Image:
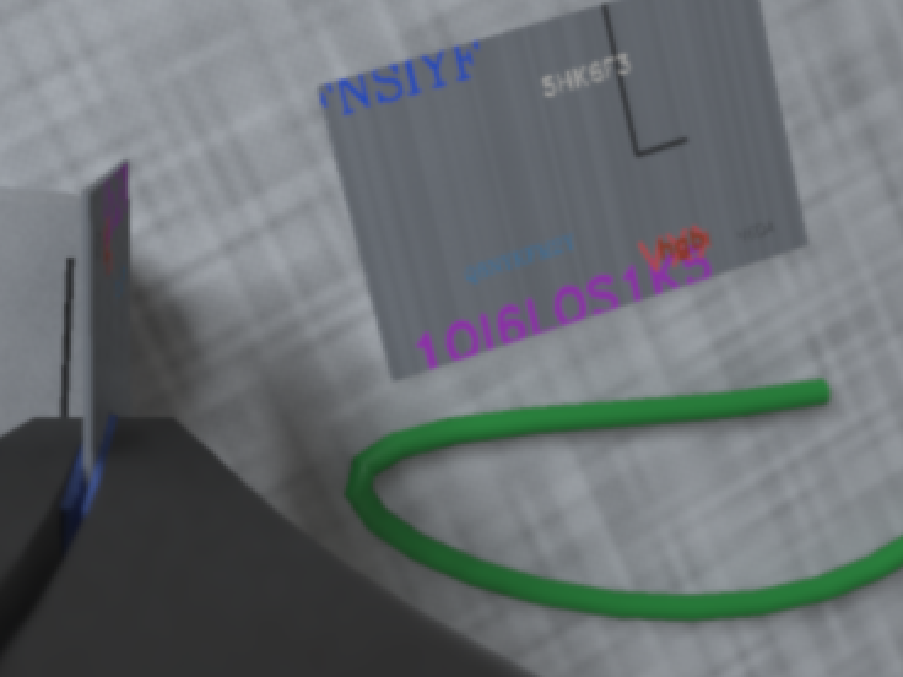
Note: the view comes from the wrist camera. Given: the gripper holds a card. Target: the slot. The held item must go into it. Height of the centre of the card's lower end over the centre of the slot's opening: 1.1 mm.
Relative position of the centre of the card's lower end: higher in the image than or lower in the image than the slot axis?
Higher
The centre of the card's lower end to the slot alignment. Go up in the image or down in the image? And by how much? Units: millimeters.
Down, 14.2 mm
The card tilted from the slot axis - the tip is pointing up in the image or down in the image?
Up
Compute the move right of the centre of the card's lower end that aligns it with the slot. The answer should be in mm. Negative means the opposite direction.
-9.5
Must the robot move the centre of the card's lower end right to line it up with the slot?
No
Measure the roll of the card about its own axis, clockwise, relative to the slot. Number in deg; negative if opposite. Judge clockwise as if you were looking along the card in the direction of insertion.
-3
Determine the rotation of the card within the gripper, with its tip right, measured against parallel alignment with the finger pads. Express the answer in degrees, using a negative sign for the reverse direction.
0
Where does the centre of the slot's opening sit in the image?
(63, 441)
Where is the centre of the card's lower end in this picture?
(127, 345)
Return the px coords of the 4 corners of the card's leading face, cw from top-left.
(123, 169), (129, 169), (131, 514), (125, 514)
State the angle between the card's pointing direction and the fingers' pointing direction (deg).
0°
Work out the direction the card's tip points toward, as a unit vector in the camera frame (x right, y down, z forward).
[0.00, -0.16, 0.99]
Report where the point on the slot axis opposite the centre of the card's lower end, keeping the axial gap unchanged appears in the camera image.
(64, 442)
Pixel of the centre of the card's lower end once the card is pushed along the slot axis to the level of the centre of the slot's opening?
(125, 344)
